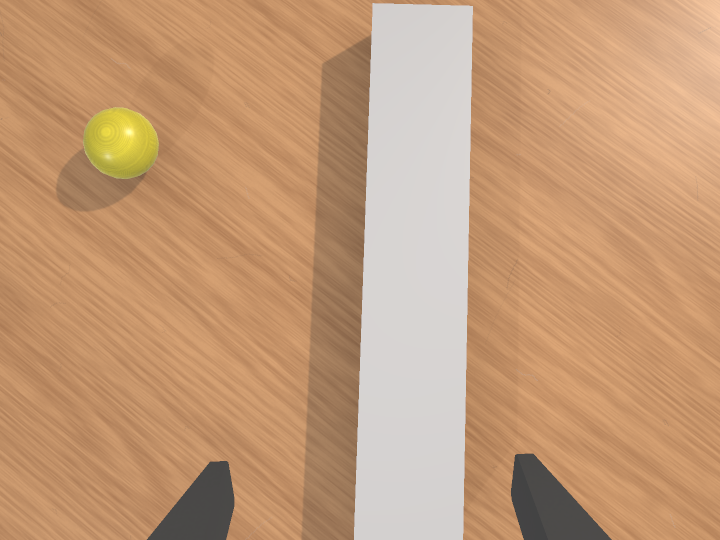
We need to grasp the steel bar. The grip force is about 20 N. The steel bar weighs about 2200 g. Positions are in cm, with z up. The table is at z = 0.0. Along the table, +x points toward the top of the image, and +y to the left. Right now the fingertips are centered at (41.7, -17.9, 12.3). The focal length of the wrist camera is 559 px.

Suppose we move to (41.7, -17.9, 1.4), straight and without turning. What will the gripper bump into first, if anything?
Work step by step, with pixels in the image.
Path of the gripper's tip: (371, 477) to (369, 408)
Height above the table: 12.3 cm to 1.4 cm
After 9.4 cm, a finger hits the steel bar at (453, 423).
Answer: The steel bar
